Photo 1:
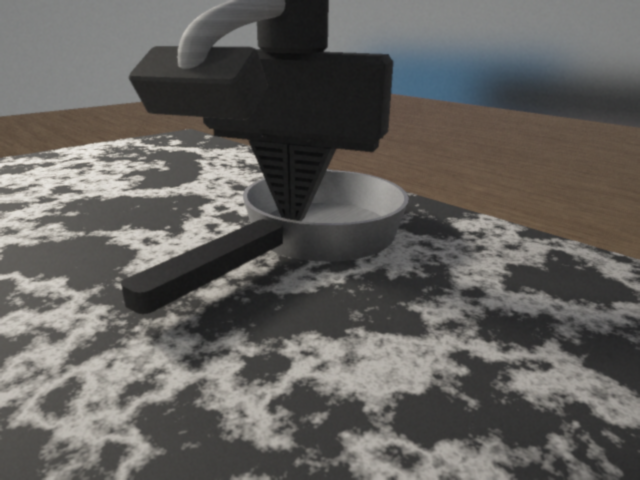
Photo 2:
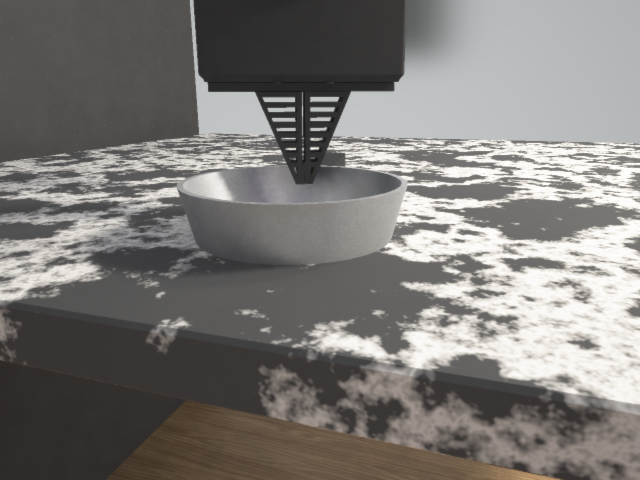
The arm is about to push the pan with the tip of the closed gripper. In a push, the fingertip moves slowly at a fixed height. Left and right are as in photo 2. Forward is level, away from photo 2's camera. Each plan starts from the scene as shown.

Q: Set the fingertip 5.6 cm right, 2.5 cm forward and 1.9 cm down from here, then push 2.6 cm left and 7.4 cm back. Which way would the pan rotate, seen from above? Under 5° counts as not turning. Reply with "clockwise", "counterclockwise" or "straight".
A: clockwise

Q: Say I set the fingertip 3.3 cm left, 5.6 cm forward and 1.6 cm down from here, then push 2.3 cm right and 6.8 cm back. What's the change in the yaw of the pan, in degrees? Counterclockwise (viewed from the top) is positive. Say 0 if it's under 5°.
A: 0

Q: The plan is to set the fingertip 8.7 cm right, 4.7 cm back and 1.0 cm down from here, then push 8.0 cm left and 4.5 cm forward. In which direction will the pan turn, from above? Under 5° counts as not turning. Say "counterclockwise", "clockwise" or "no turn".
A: counterclockwise

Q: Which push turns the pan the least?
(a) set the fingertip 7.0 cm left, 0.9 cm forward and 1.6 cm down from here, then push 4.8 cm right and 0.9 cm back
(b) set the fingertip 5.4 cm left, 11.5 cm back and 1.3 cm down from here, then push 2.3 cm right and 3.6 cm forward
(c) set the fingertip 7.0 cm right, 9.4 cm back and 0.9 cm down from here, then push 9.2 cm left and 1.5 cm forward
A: (b)

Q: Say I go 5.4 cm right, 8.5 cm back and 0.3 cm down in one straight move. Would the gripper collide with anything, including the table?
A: Yes.

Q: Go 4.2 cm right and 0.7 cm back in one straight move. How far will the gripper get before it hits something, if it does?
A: About 2.9 cm

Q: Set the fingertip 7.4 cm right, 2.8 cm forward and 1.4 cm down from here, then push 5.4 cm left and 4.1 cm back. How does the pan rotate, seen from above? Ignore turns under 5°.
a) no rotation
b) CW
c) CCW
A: a
